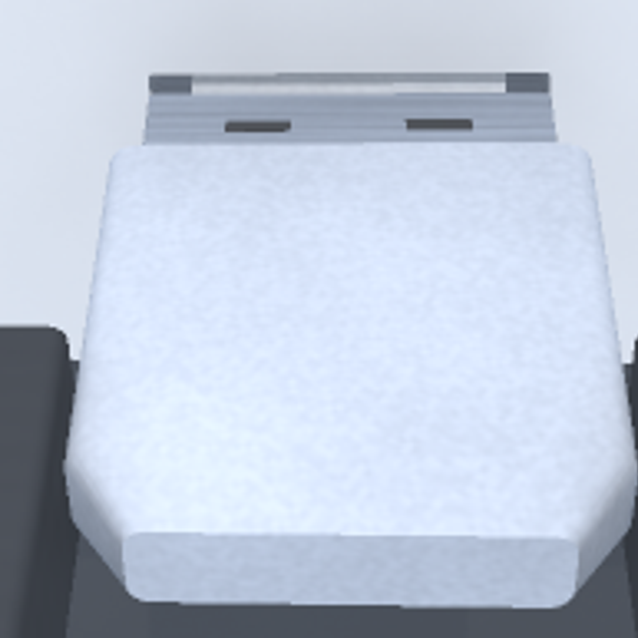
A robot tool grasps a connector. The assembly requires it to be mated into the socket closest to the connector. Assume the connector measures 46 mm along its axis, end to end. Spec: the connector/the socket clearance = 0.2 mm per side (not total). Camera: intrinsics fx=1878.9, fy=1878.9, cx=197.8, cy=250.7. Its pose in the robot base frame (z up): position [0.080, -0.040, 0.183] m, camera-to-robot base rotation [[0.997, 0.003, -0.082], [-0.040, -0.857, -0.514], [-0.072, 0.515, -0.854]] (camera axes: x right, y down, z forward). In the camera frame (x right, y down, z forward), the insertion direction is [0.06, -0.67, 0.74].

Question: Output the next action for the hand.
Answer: It's lined up and straight, so guide it straight in.
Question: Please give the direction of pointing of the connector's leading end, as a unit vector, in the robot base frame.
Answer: [0.00, 0.18, -0.98]
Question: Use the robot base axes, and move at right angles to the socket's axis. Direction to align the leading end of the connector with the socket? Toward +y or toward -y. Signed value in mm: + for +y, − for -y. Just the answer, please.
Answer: -0.2
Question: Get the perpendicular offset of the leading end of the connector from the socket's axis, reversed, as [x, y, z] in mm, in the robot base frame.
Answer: [0.0, -0.2, 0.0]
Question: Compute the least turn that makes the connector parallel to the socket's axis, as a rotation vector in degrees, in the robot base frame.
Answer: [0, 0, 0]
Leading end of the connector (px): x=348, y=112
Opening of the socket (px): x=347, y=95
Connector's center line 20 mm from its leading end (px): x=348, y=282
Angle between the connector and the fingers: 0 deg
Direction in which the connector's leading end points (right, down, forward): [0.06, -0.66, 0.74]
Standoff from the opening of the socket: 2.4 mm
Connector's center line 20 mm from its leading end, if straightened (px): x=347, y=283
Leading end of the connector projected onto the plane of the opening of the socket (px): x=348, y=94
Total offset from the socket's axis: 0.2 mm
